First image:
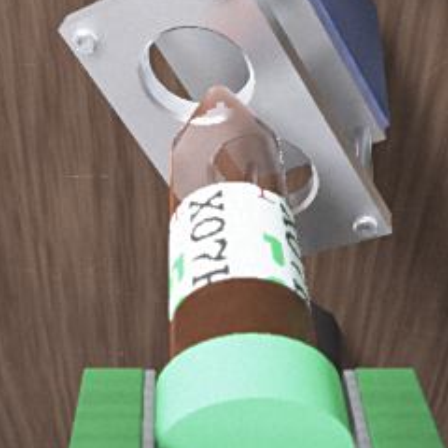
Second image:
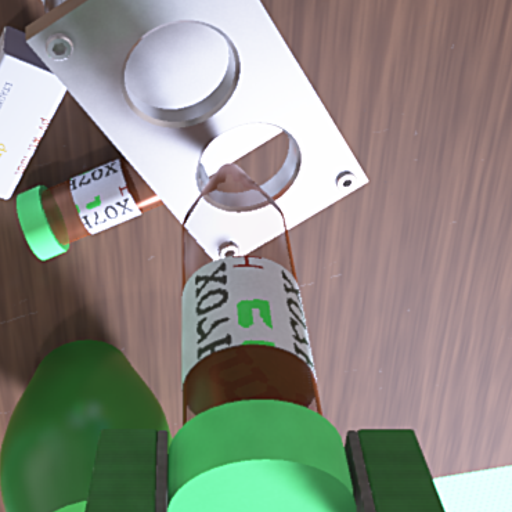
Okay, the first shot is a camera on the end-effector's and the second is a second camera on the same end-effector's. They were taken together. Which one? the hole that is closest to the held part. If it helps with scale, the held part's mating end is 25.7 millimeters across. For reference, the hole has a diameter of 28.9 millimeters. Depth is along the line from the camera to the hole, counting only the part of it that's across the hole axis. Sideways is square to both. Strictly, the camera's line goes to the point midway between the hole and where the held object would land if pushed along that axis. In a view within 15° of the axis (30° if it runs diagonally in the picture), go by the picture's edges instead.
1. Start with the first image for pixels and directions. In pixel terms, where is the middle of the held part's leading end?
(219, 95)

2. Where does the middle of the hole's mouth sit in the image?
(195, 77)

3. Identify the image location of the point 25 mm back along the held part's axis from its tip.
(225, 160)

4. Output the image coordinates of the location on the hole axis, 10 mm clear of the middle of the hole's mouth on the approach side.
(188, 99)

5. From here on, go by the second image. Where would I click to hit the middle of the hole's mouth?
(249, 169)

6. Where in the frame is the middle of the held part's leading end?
(228, 172)

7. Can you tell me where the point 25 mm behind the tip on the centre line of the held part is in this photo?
(234, 233)

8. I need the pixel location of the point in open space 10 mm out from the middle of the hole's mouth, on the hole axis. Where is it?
(259, 190)

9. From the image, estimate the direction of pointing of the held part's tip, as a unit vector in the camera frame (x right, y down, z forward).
[0.00, -0.51, 0.86]

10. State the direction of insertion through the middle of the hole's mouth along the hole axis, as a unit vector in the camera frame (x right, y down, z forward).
[-0.20, -0.50, 0.84]

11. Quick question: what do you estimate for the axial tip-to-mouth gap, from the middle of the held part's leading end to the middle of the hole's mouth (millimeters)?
3.5 mm

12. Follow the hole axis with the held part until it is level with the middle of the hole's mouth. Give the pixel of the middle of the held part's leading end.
(225, 164)

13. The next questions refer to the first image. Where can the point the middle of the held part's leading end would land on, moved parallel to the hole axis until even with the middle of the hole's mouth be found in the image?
(221, 87)

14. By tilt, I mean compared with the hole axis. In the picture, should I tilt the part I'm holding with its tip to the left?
No

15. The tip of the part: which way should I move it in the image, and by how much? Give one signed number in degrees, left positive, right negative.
-11°

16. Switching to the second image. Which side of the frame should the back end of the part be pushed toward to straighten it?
Right
